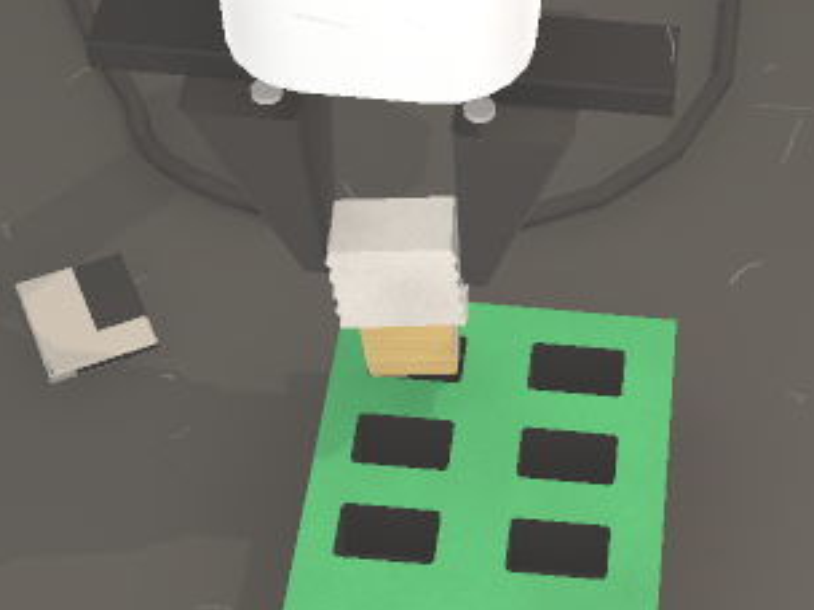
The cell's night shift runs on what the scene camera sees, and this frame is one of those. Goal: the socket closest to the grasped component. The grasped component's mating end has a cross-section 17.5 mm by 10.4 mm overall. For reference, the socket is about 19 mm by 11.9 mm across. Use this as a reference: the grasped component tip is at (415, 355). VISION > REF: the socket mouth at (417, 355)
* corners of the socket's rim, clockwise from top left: (374, 328), (467, 336), (460, 383), (365, 375)
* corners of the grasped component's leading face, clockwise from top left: (374, 336), (458, 334), (456, 373), (371, 376)
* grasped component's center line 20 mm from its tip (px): (403, 290)
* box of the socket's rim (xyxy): [365, 328, 467, 383]
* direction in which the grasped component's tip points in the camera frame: [0.04, 0.63, 0.78]
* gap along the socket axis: 4 mm
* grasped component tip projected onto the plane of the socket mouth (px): (415, 368)
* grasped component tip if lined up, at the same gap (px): (416, 342)

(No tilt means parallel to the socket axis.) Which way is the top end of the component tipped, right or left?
It's tipped left.

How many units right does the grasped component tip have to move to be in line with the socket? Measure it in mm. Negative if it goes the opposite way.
0

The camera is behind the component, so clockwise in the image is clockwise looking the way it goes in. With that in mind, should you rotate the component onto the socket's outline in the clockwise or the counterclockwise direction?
Rotate it in the clockwise direction.

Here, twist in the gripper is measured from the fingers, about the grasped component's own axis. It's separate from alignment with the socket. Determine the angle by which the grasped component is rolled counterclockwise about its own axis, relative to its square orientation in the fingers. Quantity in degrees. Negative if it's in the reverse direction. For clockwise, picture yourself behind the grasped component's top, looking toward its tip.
5

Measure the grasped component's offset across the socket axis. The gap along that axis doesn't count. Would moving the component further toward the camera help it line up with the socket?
No

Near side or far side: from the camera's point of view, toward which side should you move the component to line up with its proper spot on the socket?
Far side
